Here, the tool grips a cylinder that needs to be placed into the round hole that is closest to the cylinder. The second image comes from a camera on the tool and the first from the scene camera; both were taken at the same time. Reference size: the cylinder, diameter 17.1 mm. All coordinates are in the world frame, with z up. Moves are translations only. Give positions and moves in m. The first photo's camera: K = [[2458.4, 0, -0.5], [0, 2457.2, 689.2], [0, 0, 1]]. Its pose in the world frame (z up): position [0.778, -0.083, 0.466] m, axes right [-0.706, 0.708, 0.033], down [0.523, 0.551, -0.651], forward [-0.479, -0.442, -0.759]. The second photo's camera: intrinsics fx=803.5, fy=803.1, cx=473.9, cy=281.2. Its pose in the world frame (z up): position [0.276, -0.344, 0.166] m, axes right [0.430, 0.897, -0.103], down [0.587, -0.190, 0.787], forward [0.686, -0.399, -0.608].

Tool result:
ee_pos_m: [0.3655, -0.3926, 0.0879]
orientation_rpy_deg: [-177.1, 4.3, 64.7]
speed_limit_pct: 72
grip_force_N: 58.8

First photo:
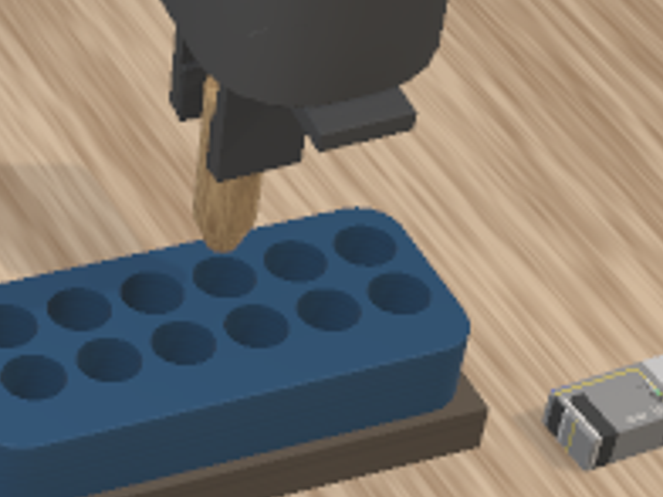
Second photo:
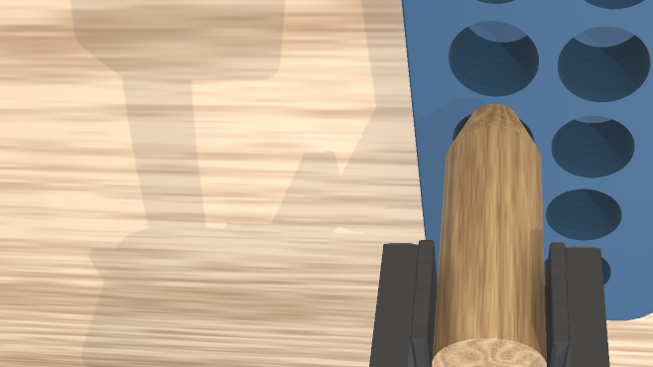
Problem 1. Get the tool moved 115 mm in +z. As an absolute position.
[0.3655, -0.3926, 0.2029]
